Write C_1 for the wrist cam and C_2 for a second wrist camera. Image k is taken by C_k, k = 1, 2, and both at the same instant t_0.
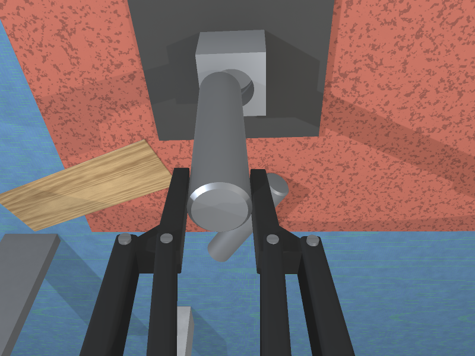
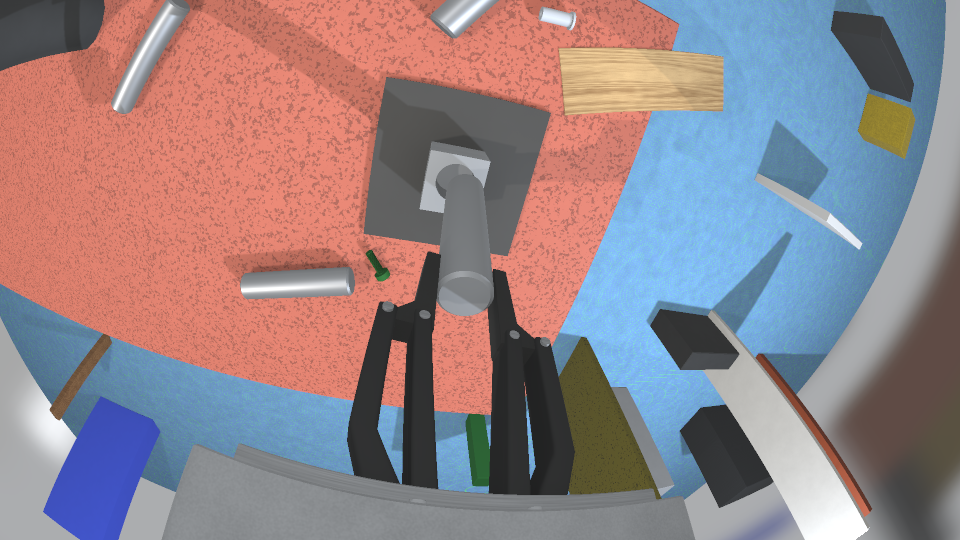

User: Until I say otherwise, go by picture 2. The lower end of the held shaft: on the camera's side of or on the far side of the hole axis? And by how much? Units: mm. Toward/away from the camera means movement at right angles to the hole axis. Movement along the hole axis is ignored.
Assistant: 5.6 mm to the far side
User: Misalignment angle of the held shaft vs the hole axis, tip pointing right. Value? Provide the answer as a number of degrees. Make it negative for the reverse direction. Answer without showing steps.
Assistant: 5.4
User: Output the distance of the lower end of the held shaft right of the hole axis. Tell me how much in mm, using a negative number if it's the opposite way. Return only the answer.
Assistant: 6.2
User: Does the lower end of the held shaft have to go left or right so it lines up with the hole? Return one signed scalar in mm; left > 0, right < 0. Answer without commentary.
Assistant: 6.2
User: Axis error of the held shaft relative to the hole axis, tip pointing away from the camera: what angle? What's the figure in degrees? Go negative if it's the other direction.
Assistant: -4.2
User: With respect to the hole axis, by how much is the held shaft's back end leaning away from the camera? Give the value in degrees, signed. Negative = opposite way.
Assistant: 4.2
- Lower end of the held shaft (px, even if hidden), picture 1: (220, 90)
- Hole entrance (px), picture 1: (231, 89)
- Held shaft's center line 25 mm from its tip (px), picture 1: (220, 106)
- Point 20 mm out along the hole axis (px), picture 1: (231, 104)
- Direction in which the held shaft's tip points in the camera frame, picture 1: [-0.03, -0.59, 0.80]
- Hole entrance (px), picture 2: (455, 183)
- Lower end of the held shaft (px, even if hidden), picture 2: (465, 190)
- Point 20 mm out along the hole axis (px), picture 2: (456, 191)
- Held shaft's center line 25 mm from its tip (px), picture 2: (464, 203)
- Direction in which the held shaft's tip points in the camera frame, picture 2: [-0.03, -0.59, 0.80]
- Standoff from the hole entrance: 5.7 mm
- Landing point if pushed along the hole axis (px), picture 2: (464, 187)
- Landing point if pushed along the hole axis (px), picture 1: (220, 86)
